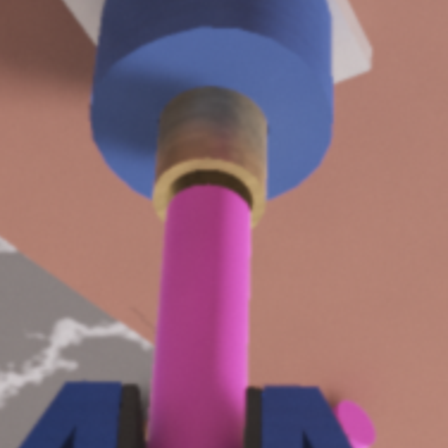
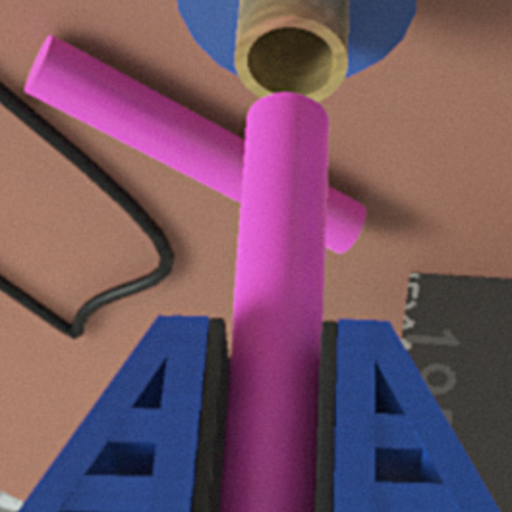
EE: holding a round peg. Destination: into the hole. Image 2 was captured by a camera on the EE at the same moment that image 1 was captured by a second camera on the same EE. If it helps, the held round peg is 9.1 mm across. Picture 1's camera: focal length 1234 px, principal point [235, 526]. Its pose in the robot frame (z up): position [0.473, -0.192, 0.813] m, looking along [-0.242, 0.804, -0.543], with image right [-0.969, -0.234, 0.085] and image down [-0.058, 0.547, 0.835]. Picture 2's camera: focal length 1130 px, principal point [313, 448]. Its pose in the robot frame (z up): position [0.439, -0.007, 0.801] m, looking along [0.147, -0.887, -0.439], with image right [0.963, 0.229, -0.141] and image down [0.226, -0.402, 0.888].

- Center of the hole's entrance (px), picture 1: [209, 201]
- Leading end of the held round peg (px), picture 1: [207, 218]
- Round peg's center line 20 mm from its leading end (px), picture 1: [200, 361]
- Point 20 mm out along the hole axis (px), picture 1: [201, 345]
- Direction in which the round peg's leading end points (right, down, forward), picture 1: [0.03, -0.83, 0.55]
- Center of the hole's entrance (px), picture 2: [291, 62]
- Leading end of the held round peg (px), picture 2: [288, 121]
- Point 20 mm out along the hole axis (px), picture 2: [283, 200]
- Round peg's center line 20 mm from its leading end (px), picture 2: [280, 272]
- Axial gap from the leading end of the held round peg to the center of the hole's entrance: 5.7 mm
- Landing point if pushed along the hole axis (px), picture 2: [290, 85]
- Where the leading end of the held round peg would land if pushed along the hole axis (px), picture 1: [210, 179]
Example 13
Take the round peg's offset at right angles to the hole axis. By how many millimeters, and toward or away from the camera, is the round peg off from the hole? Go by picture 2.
3.3 mm away from the camera.
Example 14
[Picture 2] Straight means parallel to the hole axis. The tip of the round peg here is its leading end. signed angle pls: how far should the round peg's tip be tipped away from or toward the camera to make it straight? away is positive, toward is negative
+4°
